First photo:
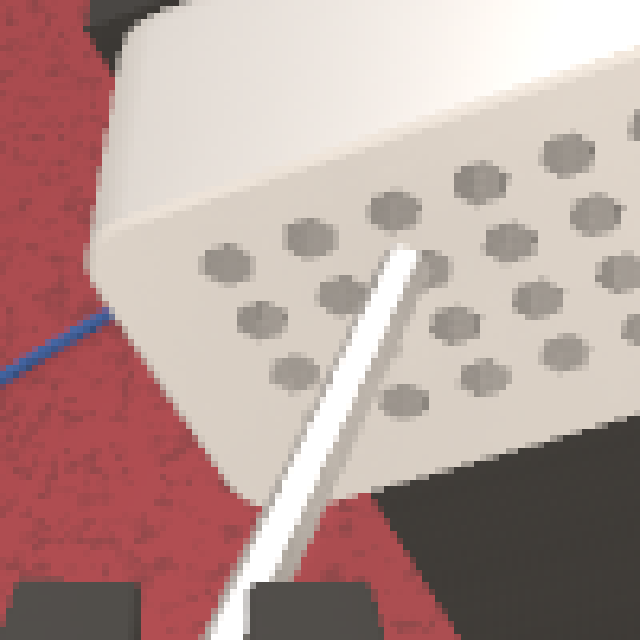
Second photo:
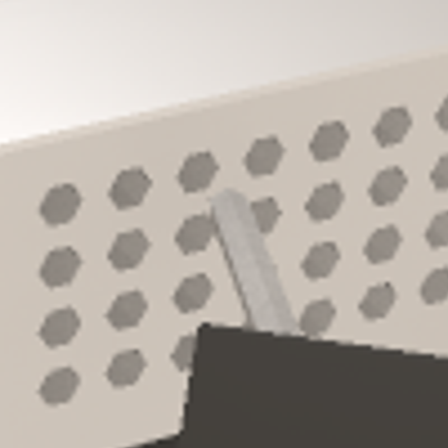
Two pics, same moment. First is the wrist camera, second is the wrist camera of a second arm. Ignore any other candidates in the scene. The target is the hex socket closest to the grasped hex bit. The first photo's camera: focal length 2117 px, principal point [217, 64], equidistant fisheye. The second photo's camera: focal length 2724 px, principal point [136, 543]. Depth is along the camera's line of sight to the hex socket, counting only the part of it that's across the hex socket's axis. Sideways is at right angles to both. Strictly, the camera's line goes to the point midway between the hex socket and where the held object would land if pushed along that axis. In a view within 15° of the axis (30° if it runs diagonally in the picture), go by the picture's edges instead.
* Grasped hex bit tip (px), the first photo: [407, 261]
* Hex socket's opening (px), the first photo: [394, 211]
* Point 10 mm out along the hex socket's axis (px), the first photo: [394, 283]
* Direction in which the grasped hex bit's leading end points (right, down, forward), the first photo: [0.37, -0.63, 0.68]
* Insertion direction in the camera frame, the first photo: [0.06, -0.59, 0.81]
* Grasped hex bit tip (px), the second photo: [227, 205]
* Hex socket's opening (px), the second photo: [197, 172]
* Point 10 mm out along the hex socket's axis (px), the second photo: [241, 211]
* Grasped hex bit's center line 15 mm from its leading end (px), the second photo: [251, 269]
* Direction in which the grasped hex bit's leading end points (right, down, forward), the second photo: [-0.14, -0.56, 0.82]
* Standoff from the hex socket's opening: 5.8 mm
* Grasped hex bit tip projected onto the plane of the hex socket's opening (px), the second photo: [202, 183]
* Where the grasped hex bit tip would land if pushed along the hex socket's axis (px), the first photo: [407, 220]
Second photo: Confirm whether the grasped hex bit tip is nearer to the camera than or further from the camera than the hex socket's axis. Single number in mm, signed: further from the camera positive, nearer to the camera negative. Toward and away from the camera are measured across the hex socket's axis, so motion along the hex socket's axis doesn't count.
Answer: +1.5
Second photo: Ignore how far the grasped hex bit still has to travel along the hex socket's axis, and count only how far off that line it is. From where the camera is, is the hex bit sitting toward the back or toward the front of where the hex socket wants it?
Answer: back
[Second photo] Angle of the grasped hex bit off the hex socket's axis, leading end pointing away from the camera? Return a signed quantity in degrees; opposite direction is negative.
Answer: +15
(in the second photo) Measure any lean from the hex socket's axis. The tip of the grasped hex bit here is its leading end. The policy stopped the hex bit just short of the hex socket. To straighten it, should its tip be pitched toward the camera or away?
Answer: Its tip should be pitched toward the camera.
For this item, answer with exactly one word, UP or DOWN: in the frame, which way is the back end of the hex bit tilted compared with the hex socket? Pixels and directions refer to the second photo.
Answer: DOWN
